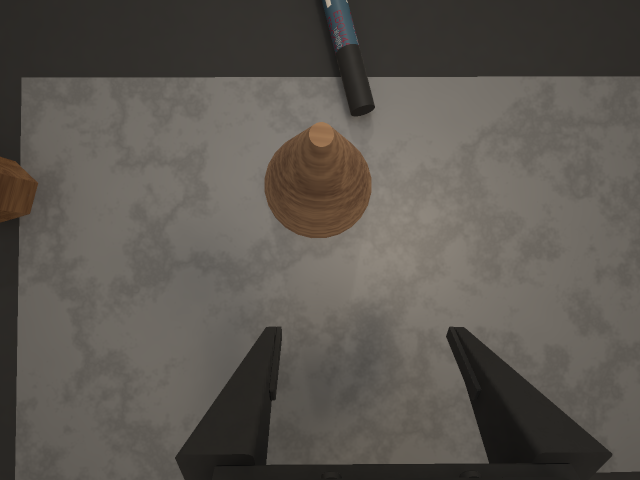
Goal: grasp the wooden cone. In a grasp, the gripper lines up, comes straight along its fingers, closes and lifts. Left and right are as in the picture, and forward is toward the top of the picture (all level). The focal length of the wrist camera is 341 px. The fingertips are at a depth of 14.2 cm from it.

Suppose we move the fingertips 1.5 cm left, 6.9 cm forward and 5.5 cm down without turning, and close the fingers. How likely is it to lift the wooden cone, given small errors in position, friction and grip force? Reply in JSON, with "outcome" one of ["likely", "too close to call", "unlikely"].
{"outcome": "likely"}

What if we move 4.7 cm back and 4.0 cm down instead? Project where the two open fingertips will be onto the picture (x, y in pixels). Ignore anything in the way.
[288, 402] and [418, 401]

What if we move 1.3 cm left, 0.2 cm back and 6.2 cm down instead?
[269, 309] and [384, 309]
